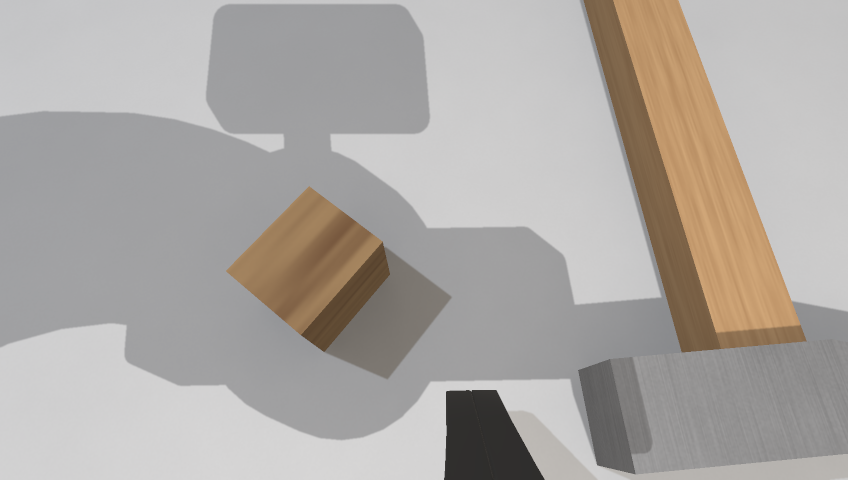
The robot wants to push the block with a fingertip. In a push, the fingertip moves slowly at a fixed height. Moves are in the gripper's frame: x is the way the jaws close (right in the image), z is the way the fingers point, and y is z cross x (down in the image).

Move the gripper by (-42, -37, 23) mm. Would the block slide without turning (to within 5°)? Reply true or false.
false

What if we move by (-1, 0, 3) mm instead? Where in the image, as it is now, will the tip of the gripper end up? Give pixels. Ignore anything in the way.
(467, 394)
